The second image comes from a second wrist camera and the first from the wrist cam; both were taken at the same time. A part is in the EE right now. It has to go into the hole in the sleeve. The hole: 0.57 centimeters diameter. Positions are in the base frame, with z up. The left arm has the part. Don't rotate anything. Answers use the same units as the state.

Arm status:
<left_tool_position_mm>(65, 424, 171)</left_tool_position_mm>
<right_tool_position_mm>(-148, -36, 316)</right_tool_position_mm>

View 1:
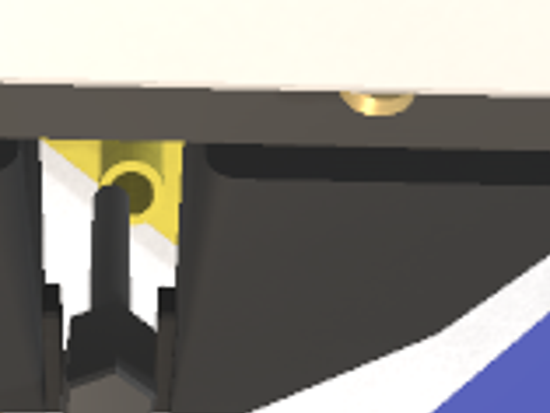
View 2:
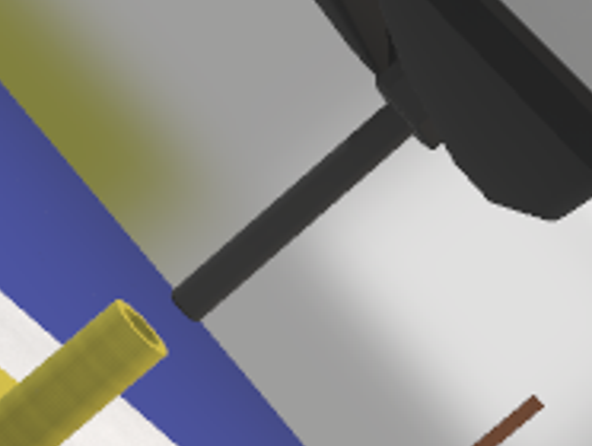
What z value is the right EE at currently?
316 mm

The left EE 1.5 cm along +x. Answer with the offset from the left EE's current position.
(15, 0, 0)
